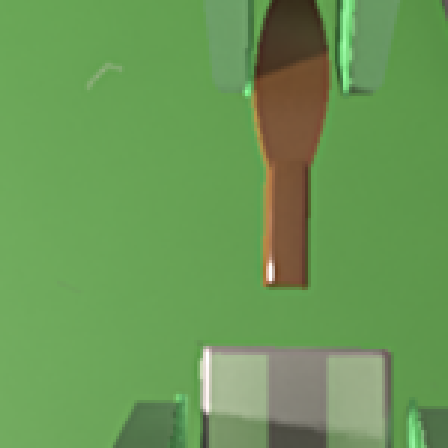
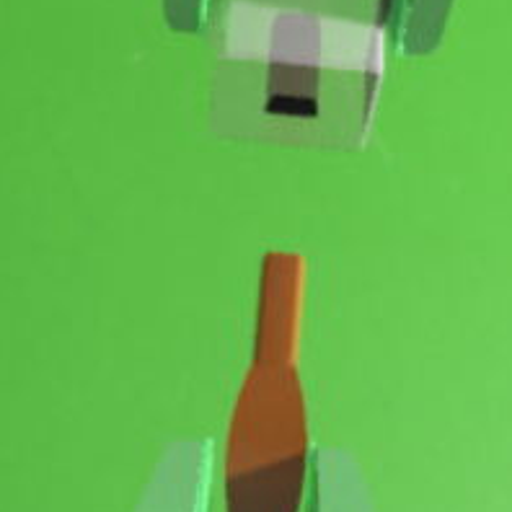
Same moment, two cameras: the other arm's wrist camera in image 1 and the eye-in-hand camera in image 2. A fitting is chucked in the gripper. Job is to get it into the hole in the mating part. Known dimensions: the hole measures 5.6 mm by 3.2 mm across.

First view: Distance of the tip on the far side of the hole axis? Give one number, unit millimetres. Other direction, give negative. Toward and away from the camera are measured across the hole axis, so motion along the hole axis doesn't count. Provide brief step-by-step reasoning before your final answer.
The first view: tip at x=286, y=285, hole at x=297, y=352
The second view: tip at x=283, y=257, hole at x=292, y=106
Let g be the gap along the axis, d the offset away from the first view's camera, and s the offset to the right in the first view
s ≈ -1.2 mm
In the first view it looks 6.9 mm out along the axis: 1.0 g - 0.06 d = 6.9
In the second view it looks 17.1 mm out along the axis: 0.79 g + 0.61 d - 0.04 s = 17.1
Solving: g = 8.0 mm, d = 17.6 mm
Answer: 17.6

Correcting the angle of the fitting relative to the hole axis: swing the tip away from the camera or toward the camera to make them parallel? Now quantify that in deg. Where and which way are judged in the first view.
Away, 8 degrees

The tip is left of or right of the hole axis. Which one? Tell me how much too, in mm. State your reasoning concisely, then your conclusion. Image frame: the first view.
Tip at x=286, y=285, hole at x=297, y=352
Gap along the axis ≈ 7.9 mm
Pushed straight in, it lands at x=285, y=361
Its miss has a component of 11.6 px left
Scale that way ≈ 10.02 px/mm
Offset = 11.6 / 10.02 = 1.2 mm
Answer: Left, 1.2 mm

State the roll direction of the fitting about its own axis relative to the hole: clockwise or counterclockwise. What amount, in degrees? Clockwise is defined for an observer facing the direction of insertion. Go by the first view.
Counterclockwise, 4 degrees
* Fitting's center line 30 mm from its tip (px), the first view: x=292, y=26
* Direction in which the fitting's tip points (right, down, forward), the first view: [-0.04, 0.92, -0.38]
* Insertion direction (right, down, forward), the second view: [0.10, -0.80, 0.59]
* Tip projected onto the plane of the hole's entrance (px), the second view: x=286, y=199
